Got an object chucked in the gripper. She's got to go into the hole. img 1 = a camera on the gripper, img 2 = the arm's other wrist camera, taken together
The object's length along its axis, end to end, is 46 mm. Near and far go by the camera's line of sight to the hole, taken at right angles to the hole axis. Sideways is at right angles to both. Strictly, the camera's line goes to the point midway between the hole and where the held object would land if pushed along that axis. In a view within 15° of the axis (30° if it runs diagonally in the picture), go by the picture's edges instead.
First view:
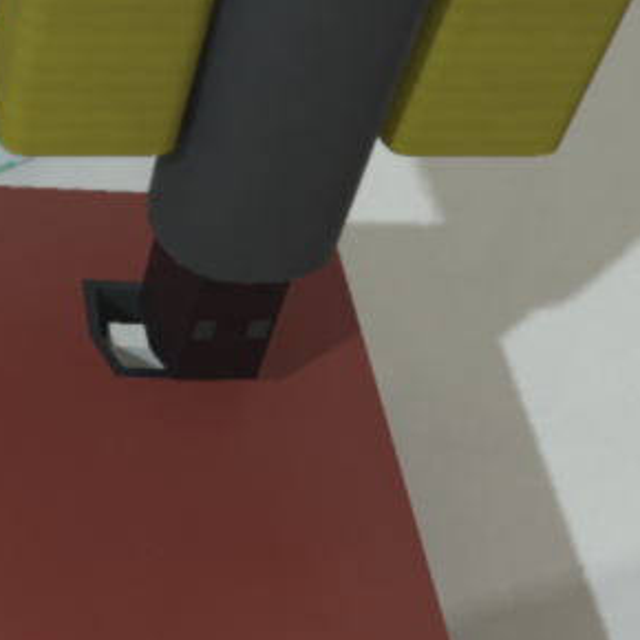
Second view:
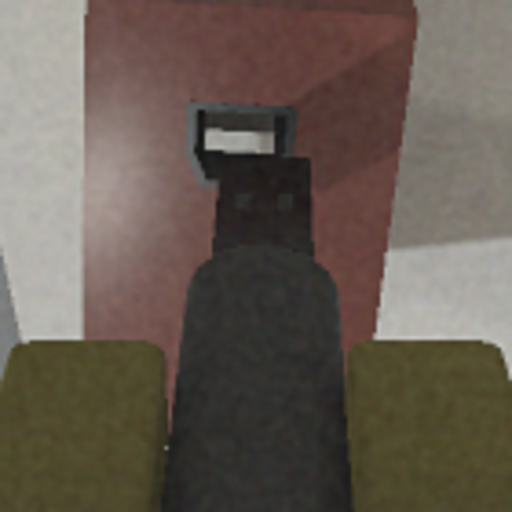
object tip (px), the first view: (203, 341)
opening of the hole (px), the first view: (157, 329)
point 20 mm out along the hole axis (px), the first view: (218, 121)
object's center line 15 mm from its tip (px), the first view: (249, 191)
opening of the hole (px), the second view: (239, 147)
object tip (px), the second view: (265, 188)
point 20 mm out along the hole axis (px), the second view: (235, 328)
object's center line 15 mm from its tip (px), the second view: (261, 329)
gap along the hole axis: 2 mm
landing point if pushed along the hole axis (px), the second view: (265, 173)
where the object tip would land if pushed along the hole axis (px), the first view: (197, 359)
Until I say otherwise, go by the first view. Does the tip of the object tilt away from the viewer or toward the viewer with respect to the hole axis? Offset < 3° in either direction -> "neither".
neither
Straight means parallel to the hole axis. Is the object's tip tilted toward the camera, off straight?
No.
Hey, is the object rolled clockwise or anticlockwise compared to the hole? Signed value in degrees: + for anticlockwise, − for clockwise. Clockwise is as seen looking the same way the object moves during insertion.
4
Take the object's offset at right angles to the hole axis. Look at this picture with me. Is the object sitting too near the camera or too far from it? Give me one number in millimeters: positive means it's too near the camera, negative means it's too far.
+2 mm
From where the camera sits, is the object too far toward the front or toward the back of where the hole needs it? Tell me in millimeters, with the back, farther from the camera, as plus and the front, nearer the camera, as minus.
-2 mm
